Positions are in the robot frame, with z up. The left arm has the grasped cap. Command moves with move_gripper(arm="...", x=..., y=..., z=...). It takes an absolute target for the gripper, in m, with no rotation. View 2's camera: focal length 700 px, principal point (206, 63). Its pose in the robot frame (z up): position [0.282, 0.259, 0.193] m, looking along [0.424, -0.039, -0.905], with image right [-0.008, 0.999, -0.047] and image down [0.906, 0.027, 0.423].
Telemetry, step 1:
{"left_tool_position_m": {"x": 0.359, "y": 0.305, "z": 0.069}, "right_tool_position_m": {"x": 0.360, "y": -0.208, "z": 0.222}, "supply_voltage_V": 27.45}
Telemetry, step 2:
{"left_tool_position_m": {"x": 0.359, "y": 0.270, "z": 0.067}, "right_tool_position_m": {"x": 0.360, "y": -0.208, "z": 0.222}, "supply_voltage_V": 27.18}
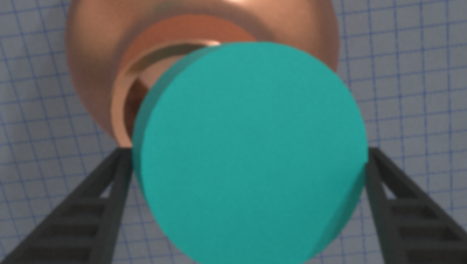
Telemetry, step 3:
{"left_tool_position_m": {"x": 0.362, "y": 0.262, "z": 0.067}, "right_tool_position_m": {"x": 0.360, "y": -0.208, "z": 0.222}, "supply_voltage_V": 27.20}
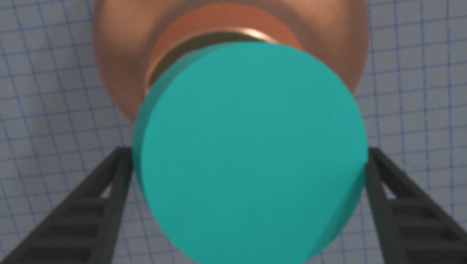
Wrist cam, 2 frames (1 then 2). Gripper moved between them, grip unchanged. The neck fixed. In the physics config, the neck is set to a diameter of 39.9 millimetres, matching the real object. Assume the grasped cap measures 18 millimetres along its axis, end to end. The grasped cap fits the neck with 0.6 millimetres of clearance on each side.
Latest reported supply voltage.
27.20 V
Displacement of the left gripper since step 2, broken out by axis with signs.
{"x": 0.003, "y": -0.008, "z": 0.000}
